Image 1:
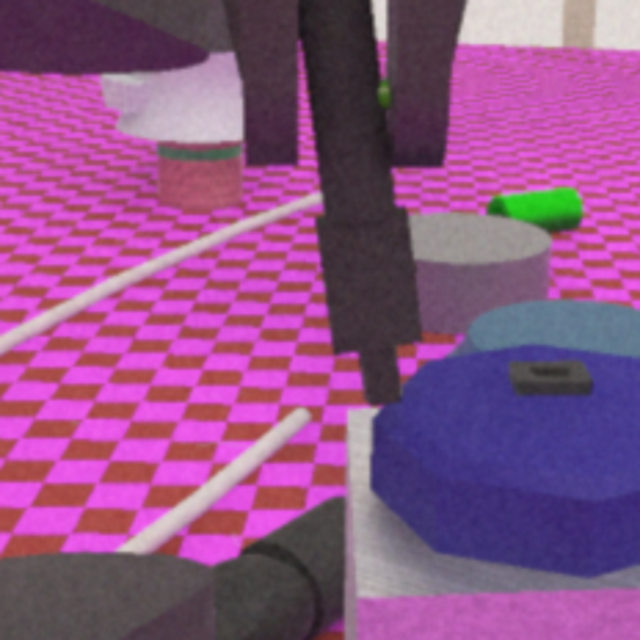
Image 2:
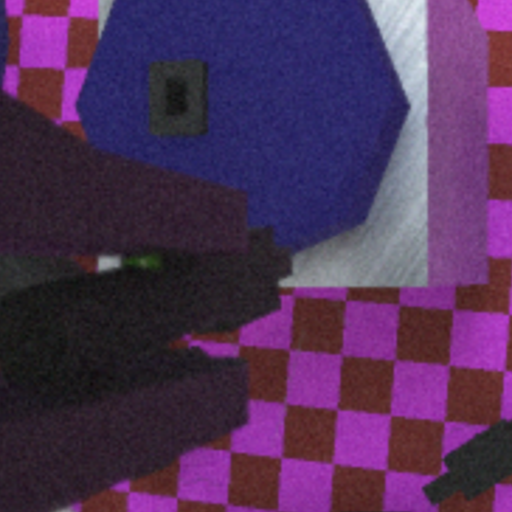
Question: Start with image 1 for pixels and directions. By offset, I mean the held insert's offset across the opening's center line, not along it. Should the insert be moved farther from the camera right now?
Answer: Yes
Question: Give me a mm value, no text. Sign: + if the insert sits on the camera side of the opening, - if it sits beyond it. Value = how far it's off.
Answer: 17.4
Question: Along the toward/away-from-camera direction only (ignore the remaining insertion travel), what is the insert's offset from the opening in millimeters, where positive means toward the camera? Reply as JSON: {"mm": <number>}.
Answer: {"mm": 17.4}
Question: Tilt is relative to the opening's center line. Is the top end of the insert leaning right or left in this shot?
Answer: Left.
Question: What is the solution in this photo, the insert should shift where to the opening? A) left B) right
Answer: B
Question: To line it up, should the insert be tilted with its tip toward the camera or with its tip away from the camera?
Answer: Tilt it 1.5° with its tip toward the camera.
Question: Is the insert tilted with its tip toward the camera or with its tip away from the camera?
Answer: It's tilted 1.5° with its tip away from the camera.
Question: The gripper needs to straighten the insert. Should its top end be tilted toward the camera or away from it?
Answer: away
